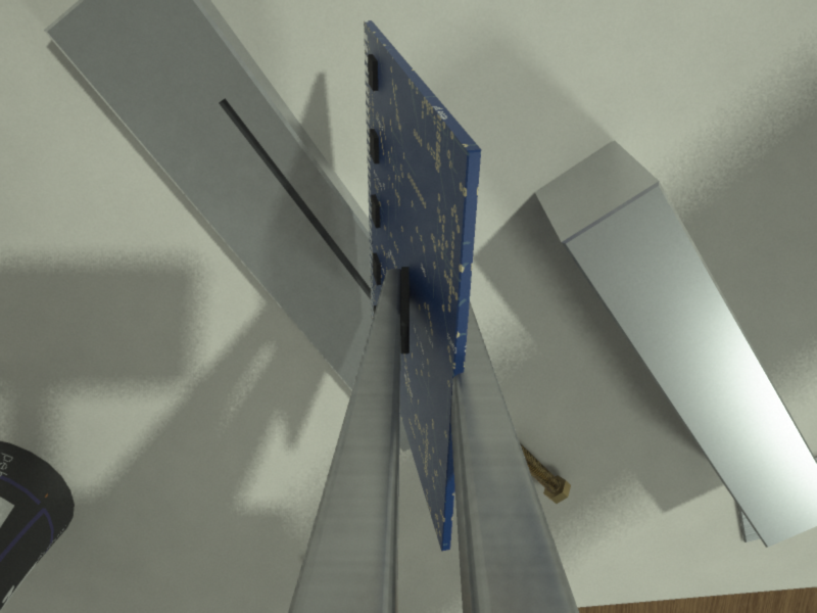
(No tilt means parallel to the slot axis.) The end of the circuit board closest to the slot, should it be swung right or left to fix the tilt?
It should be swung right.
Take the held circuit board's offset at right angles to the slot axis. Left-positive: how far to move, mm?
10.9 mm
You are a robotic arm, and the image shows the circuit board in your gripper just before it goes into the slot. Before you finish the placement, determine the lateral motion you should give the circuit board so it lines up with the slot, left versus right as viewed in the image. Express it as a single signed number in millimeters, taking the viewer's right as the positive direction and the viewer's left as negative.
-10.9 mm
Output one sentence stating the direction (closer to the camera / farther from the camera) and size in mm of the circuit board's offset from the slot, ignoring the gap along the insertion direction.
The circuit board is 16.4 mm closer to the camera.
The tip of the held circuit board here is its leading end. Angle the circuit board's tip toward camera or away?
away
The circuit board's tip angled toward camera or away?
toward
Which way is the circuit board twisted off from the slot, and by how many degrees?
Clockwise, 33°
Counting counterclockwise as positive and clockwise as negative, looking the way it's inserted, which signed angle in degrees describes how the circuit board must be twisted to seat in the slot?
33°
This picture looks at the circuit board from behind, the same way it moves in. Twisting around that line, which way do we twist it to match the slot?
Counterclockwise.
